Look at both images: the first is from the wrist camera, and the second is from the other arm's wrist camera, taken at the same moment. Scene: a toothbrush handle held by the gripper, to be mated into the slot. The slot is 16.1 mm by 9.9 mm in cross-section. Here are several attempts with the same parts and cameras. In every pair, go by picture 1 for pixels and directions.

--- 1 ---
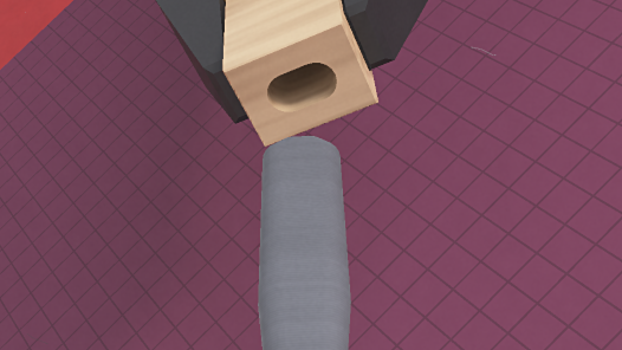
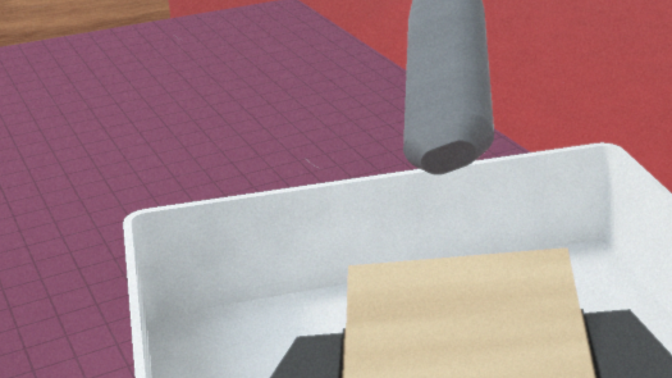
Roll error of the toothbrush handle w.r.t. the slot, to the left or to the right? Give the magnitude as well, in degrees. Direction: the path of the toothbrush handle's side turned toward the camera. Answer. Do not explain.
right, 20.6 deg
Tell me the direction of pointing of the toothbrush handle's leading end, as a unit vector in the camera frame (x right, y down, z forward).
[-0.01, -0.67, 0.75]

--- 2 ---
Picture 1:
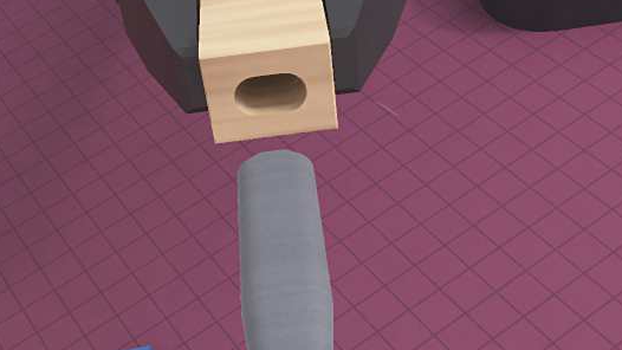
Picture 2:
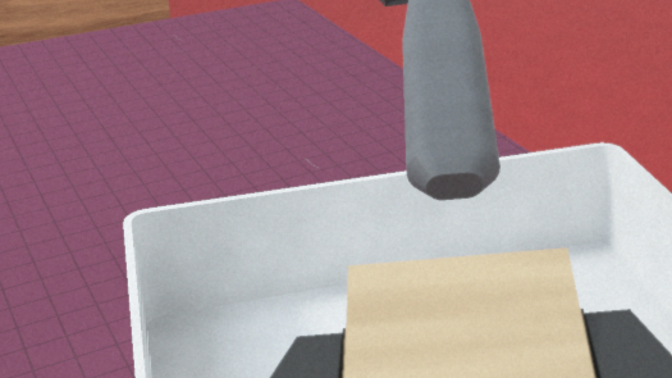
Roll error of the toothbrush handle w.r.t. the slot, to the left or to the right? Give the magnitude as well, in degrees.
0.0 deg
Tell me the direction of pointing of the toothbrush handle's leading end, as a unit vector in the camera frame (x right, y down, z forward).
[-0.07, -0.63, 0.77]

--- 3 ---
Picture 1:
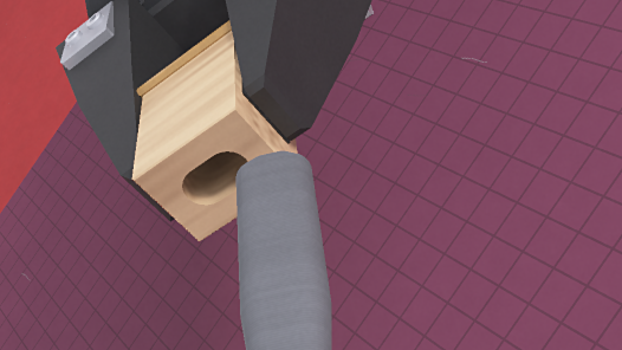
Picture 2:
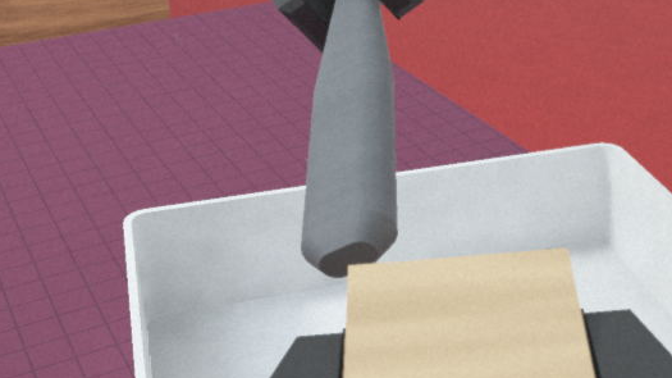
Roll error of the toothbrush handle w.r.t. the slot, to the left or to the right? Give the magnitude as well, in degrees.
right, 24.2 deg
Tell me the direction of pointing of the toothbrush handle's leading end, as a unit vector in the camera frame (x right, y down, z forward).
[-0.07, -0.62, 0.78]
